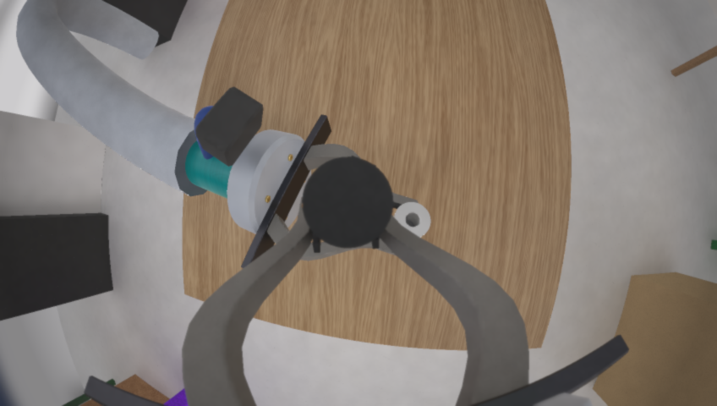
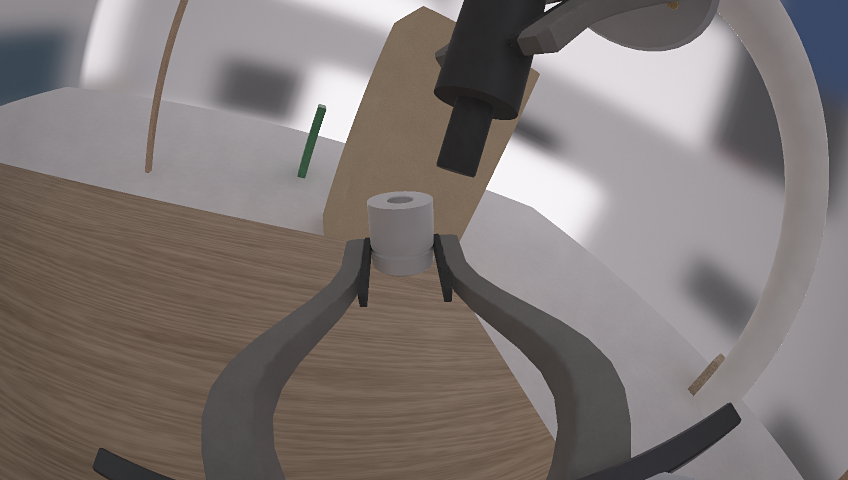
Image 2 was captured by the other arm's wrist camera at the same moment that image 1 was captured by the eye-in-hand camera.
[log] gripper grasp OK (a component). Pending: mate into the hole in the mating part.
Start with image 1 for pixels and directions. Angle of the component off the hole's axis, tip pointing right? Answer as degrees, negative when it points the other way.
-9
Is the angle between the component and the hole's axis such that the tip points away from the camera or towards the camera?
away
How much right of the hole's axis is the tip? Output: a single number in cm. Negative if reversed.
-4.0
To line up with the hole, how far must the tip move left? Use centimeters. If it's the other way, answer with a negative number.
-4.0
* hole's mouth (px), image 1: (412, 219)
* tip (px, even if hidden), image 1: (342, 202)
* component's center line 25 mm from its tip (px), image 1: (343, 202)
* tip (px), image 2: (455, 171)
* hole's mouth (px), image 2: (399, 199)
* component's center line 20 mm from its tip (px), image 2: (482, 81)
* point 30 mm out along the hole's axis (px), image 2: (396, 108)
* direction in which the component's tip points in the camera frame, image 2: [-0.28, 0.94, 0.19]
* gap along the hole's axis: 1.6 cm
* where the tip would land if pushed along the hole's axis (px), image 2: (454, 245)
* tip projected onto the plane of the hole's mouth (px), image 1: (342, 212)
